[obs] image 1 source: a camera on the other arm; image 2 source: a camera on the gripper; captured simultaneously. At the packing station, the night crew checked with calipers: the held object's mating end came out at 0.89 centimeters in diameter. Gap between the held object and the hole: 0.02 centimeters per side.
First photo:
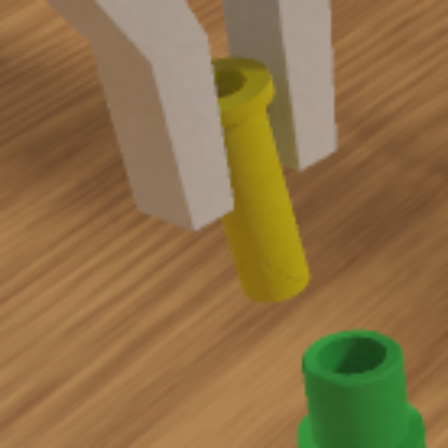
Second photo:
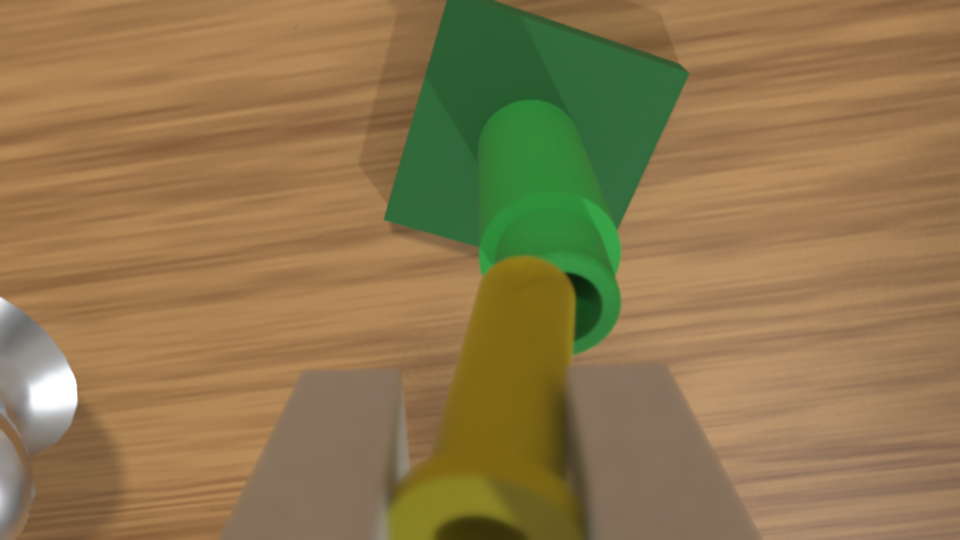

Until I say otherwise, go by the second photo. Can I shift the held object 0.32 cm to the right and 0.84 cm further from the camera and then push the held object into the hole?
Not yet. Swing the held object's rear end 8° to the right, pivoting on its leading end. Then make that move, and slide it straight in.
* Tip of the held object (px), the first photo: (275, 281)
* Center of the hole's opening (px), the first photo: (352, 355)
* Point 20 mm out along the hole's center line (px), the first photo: (336, 217)
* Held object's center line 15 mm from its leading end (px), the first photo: (247, 181)
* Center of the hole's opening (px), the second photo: (559, 308)
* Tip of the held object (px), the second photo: (525, 299)
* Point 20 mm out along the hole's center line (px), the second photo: (584, 434)
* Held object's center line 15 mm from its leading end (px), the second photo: (508, 404)
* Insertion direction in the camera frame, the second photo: [0.00, -0.47, 0.88]
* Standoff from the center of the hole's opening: 1.06 cm
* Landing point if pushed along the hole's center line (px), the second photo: (519, 246)
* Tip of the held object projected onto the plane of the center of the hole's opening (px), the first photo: (285, 352)
